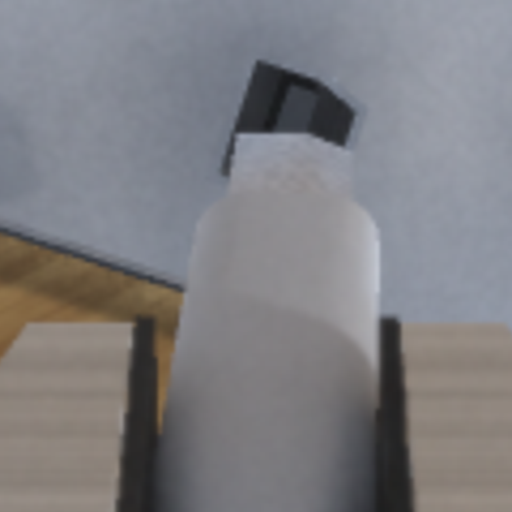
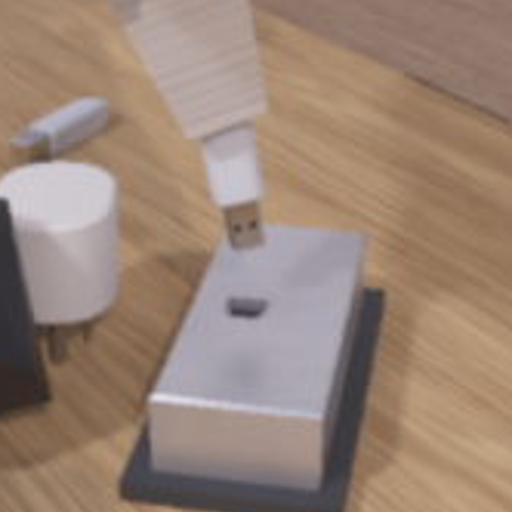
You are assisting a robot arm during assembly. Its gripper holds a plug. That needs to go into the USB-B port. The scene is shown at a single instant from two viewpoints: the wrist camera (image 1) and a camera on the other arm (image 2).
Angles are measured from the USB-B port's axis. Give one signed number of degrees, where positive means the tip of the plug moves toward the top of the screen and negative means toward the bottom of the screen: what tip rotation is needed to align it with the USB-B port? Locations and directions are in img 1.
-11.1

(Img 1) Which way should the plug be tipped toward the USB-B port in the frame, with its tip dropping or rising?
dropping

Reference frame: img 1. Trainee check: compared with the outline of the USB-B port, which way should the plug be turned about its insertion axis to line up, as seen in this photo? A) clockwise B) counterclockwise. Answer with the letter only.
A

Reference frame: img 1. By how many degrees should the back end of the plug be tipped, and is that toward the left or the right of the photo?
3.2°, toward the right.
